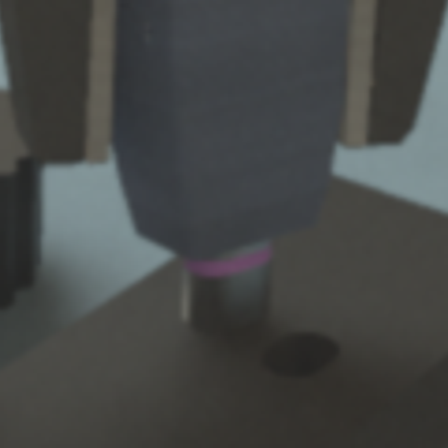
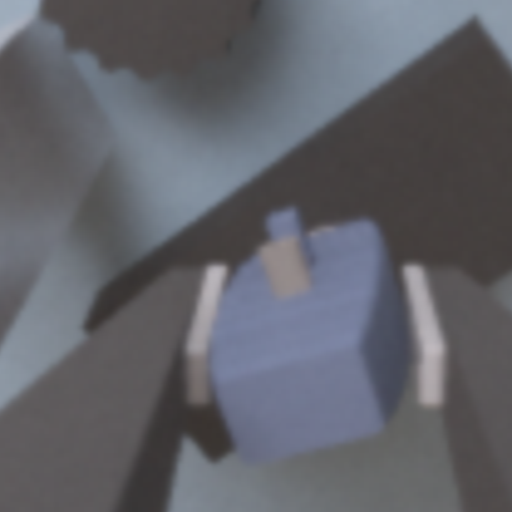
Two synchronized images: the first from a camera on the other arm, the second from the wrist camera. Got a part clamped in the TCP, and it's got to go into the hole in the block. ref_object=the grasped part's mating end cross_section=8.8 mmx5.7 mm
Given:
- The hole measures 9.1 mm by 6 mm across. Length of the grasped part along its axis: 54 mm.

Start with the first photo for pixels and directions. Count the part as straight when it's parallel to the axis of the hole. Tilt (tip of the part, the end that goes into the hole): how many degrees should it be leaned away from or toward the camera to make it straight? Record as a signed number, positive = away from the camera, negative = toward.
6.1°

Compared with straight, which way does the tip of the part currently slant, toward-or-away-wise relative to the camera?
Toward the camera

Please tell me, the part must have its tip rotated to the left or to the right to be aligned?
To the left.

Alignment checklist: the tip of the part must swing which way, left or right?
left

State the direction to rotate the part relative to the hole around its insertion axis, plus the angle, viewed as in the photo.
counterclockwise, 19.6°

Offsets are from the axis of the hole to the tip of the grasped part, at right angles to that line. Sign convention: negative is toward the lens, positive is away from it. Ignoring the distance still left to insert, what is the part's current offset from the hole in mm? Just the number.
4.6

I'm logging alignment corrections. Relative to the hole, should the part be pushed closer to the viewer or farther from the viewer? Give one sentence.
It should be pushed closer to the viewer.

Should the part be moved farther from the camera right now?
No

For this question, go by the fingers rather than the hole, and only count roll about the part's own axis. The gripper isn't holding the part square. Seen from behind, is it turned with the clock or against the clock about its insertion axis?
It's turned against the clock.

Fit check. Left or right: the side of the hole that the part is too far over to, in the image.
Left

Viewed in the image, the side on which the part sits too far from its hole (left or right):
Left
